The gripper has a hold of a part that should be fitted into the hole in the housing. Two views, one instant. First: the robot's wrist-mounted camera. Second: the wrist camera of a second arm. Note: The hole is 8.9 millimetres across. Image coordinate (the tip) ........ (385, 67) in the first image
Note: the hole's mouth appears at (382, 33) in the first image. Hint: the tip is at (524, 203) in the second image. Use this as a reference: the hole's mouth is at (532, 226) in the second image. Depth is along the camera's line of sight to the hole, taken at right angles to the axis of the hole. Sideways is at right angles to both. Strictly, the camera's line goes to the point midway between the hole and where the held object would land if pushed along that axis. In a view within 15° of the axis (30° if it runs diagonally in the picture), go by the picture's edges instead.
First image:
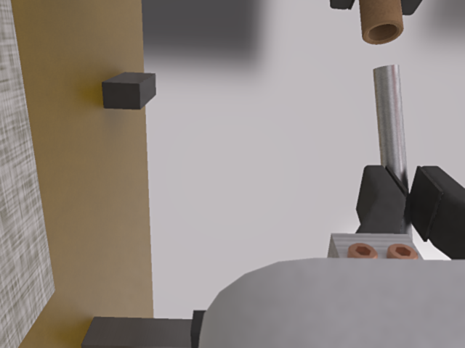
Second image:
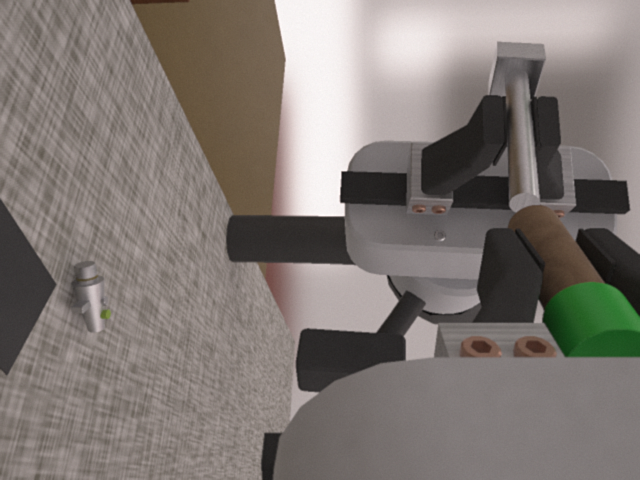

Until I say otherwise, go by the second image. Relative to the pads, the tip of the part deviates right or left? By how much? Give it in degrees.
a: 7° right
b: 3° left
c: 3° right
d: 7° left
d
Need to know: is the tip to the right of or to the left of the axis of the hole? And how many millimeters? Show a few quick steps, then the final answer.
Tip at (524, 203), hole at (532, 226)
Gap along the axis ≈ 11.6 mm
Pushed straight in, it lands at (535, 222)
Its miss has a component of 4.8 px right
Scale that way ≈ 4.11 px/mm
Offset = 4.8 / 4.11 = 1.2 mm
=> 1.2 mm right
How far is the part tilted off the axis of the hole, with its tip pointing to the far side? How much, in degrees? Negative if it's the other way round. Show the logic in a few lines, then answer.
Tip at (524, 203)
50 mm back along its center line: (518, 104)
If it were straight, that would be at (490, 147)
The difference has a component of 26.0 px to the near side
At about 2.66 px/mm, that's 26.0 / 2.66 = 9.8 mm
Its tail end leans asin(9.8 / 50) = 11° that way, so its tip points to the far side
=> 11
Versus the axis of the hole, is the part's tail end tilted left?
no
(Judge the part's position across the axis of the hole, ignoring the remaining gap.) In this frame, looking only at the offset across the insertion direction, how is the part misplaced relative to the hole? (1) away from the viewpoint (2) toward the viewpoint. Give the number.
2
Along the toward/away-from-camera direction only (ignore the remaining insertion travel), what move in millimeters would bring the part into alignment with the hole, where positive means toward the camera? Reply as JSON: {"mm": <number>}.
{"mm": -0.8}
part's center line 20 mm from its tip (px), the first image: (390, 129)
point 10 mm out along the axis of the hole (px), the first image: (385, 60)
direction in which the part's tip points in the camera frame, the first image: [-0.11, -0.99, -0.07]
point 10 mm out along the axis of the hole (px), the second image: (523, 210)
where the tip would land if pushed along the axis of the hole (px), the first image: (382, 36)
